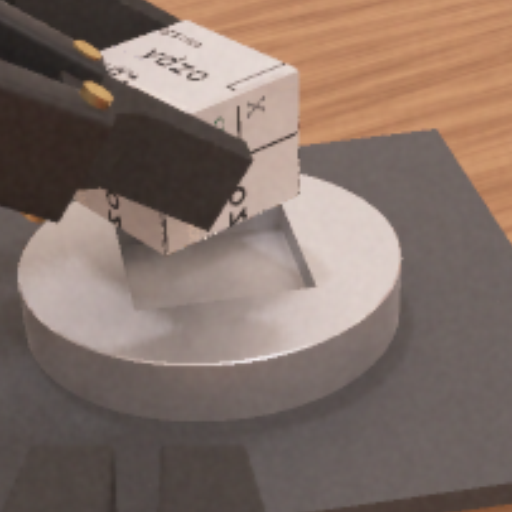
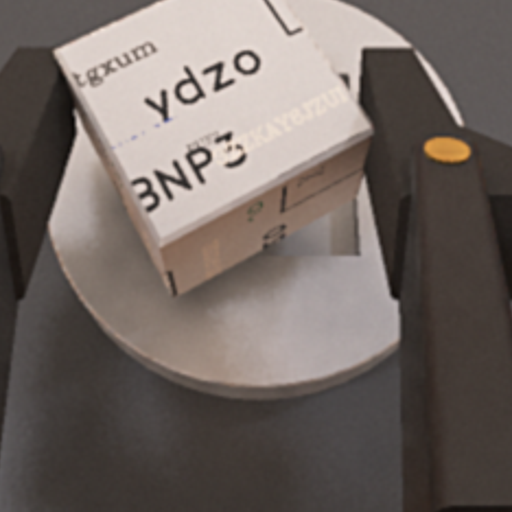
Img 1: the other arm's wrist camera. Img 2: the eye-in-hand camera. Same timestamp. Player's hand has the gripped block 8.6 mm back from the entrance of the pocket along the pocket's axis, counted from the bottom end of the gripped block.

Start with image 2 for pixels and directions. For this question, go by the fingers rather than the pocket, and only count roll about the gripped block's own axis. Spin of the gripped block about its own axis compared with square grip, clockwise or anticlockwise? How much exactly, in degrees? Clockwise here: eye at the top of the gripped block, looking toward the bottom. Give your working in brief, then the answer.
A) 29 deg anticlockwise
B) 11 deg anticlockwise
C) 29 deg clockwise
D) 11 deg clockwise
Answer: Across its bottom, its midline runs from [130, 207] to [299, 120]
Square in the fingers, that would run from [120, 162] to [313, 162]
So it's rolled about 29° anticlockwise
Final answer: A

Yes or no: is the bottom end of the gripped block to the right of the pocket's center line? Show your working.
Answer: Bottom at [217, 162], pocket at [255, 160]
Gap along the axis ≈ 8.6 mm
Pushed straight in, it lands at [218, 184]
Its miss has a component of 37.6 px to the left
Scale that way ≈ 6.29 px/mm
Offset = 37.6 / 6.29 = 6.0 mm
Final answer: no

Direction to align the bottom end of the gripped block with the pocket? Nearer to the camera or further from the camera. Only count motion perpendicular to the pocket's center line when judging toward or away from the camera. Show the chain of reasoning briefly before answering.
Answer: Image 2: bottom at [217, 162], pocket at [255, 160]
Image 1: bottom at [180, 197], pocket at [211, 253]
Let g be the gap along the axis, d the offset away from image 2's camera, and s the offset to the right in image 2
s ≈ -6.0 mm
In image 2 it looks -0.6 mm out along the axis: 0.39 g + 0.92 d + 0.05 s = -0.6
In image 1 it looks 10.1 mm out along the axis: 0.86 g + 0.08 d - 0.5 s = 10.1
Solving: g = 8.6 mm, d = -4.0 mm
Final answer: further

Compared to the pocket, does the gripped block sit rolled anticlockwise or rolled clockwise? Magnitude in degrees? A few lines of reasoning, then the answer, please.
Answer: Across its bottom, its midline runs from [130, 207] to [299, 120]
Matched to the pocket, that would run from [120, 162] to [313, 162]
So it's rolled about 29° anticlockwise
Final answer: 29 deg anticlockwise
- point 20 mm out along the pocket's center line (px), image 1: [205, 150]
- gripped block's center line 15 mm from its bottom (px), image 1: [175, 118]
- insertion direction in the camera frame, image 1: [0.06, 0.76, 0.65]
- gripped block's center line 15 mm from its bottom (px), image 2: [213, 119]
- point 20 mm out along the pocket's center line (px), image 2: [257, 104]
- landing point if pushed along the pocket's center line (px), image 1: [183, 239]

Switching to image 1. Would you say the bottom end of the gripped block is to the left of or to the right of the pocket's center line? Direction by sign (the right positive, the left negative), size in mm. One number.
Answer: -4.8

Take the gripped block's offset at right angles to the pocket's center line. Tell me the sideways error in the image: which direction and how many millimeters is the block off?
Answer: Left, 4.8 mm
